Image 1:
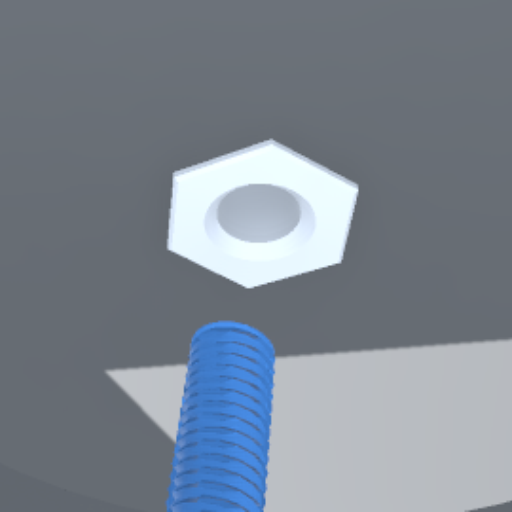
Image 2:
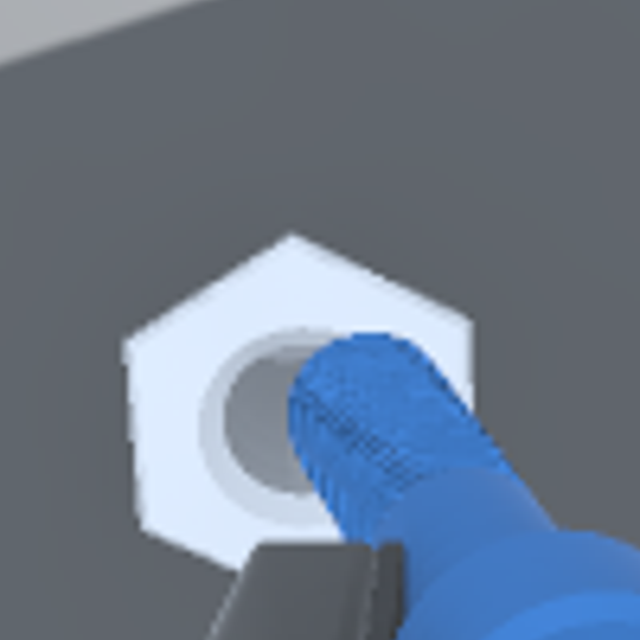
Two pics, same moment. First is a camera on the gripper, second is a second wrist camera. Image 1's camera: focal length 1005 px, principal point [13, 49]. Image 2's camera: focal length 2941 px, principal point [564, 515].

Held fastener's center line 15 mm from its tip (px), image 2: [433, 512]
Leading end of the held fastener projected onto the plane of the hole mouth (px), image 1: [227, 255]
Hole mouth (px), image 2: [304, 428]
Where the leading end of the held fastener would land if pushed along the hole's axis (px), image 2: [350, 334]
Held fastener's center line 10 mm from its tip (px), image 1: [222, 439]
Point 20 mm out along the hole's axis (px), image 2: [323, 574]
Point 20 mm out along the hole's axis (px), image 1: [276, 393]
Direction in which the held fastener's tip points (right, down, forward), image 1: [0.26, -0.58, 0.77]
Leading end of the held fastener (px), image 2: [365, 407]
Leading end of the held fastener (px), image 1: [232, 346]
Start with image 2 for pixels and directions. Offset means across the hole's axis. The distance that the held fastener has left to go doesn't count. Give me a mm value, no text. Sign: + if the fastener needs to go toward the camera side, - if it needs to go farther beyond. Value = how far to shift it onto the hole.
-4.7
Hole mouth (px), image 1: [259, 223]
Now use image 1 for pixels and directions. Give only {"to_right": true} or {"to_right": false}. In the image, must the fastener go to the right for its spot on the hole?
{"to_right": true}
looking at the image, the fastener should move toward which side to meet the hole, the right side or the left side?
the right side
